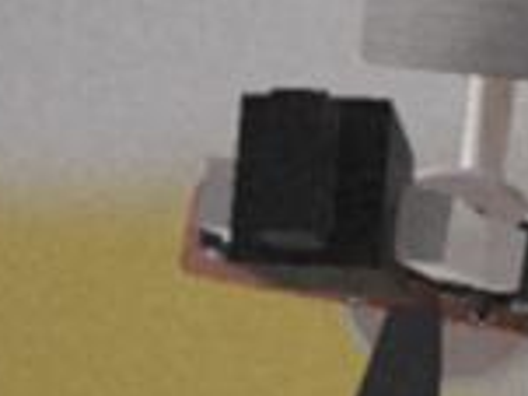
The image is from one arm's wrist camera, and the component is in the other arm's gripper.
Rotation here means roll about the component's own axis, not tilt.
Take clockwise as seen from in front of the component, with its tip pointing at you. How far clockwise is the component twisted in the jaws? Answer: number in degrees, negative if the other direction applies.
-8
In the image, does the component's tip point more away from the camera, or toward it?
Toward
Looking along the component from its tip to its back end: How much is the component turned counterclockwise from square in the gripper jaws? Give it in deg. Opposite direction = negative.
8
